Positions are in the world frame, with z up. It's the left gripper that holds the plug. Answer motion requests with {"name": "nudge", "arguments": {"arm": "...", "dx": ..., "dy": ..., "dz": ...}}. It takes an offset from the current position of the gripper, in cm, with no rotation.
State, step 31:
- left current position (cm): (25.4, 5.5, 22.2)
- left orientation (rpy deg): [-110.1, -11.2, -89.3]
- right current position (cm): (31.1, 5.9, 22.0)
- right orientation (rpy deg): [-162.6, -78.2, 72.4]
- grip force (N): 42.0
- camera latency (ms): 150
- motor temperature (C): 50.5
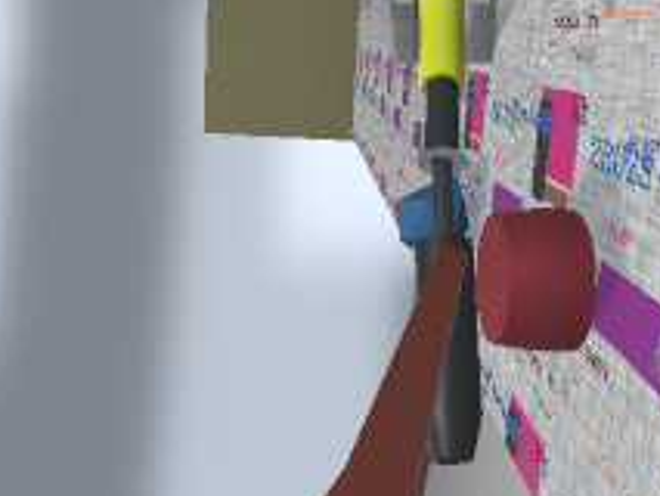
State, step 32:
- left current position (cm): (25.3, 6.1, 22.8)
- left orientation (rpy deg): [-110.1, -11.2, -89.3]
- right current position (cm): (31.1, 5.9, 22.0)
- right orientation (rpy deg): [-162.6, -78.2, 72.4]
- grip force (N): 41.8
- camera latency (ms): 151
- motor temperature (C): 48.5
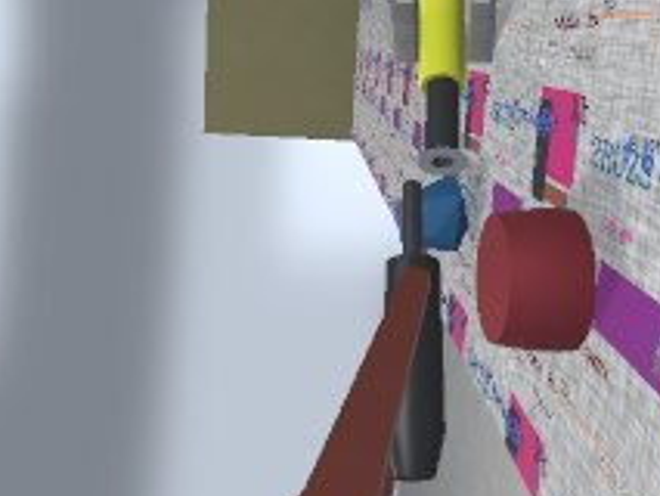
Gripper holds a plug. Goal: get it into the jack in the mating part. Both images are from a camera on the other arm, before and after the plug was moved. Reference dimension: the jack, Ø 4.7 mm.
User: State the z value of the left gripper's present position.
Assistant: 22.8 cm
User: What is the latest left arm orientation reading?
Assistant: [-110.1, -11.2, -89.3]
